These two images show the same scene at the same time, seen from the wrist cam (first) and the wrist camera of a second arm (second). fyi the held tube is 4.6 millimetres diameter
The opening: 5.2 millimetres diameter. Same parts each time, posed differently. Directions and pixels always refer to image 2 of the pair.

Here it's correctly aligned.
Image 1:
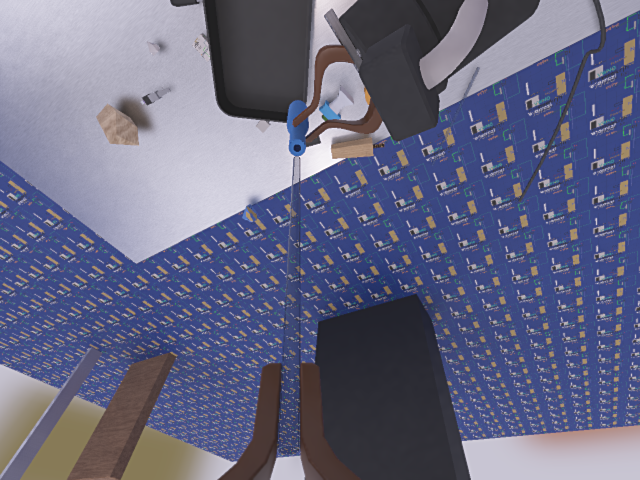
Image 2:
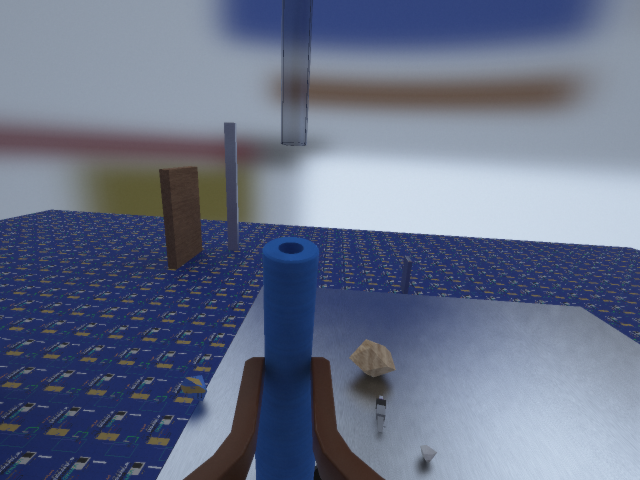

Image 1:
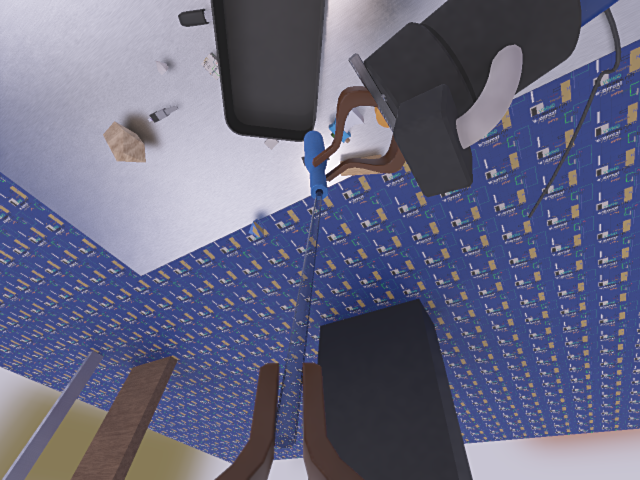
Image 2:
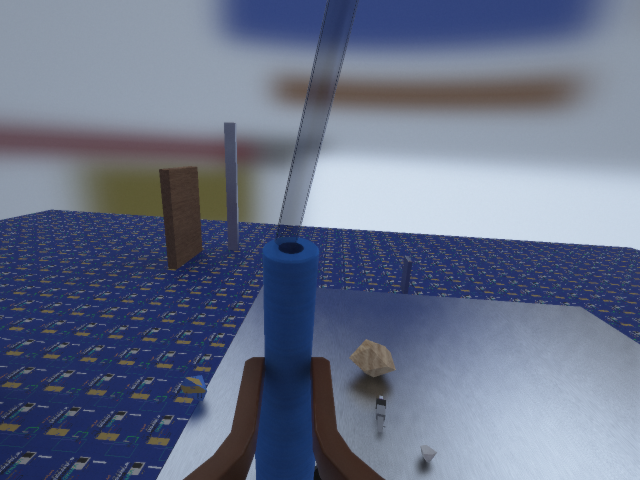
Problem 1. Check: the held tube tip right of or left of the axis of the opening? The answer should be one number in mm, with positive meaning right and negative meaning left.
-1.2
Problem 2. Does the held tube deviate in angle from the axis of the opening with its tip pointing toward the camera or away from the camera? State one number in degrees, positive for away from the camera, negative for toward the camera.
2.1
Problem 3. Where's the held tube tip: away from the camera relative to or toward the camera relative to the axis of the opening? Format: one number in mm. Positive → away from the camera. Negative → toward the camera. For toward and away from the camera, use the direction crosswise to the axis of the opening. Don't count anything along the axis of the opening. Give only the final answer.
1.2
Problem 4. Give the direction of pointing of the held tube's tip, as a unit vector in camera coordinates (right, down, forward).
[-0.25, 0.87, 0.43]
